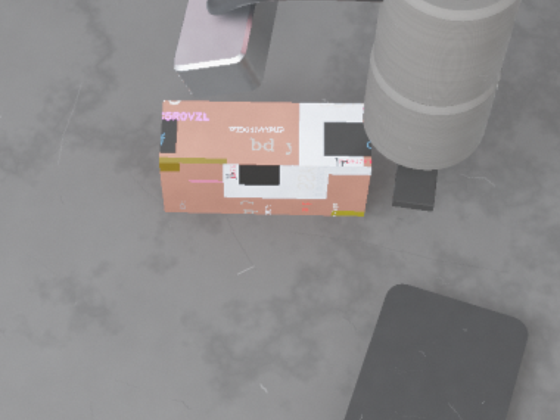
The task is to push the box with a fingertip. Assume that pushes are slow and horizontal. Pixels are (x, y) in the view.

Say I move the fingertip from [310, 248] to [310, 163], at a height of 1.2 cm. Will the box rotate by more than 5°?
Yes
